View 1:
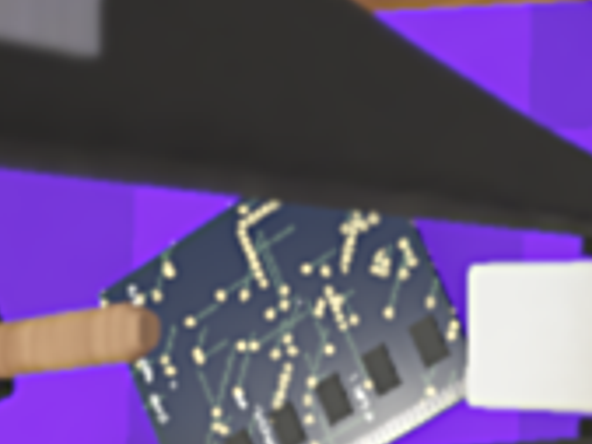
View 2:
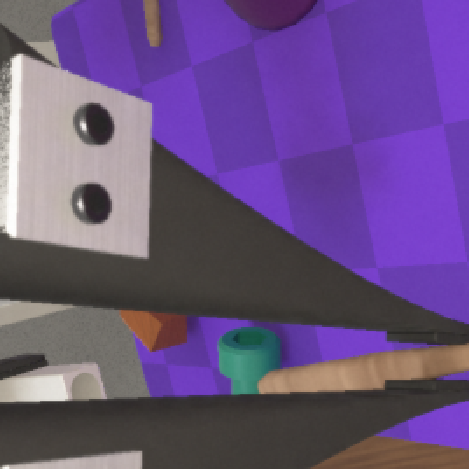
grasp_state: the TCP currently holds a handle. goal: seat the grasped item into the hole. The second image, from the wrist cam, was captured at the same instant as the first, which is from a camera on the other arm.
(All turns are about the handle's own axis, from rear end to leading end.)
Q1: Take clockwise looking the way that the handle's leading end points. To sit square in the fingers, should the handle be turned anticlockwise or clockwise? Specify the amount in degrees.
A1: 20° clockwise
